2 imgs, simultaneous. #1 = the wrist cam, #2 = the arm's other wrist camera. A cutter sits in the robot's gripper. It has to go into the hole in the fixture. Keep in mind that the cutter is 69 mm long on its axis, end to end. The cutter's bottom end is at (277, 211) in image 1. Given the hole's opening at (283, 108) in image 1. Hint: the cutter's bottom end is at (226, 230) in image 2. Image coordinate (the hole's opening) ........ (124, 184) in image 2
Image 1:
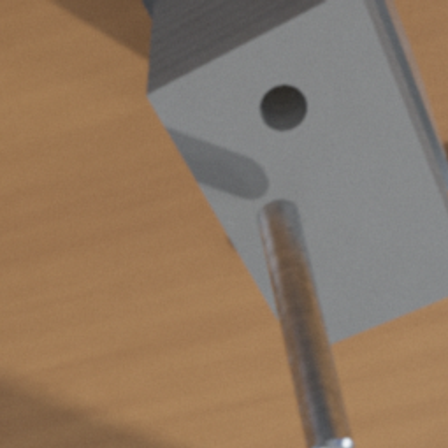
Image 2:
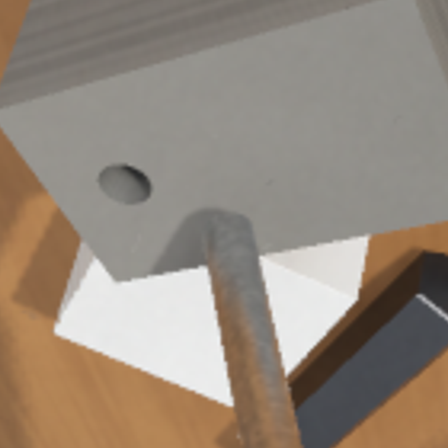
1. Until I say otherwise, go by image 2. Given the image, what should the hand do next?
Tilt the cutter's back end 16° left and 12° away from the camera, pivoting on its leading end. Shift the cutter 10.2 mm left and 1.5 mm away from the camera. Then push it straight in.

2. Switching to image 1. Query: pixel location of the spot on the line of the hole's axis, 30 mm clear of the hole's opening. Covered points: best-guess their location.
(301, 271)

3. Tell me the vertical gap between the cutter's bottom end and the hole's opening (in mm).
3.2

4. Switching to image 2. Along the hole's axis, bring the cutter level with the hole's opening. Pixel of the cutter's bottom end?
(233, 204)

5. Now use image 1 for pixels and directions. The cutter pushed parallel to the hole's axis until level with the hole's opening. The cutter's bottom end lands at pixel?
(275, 195)
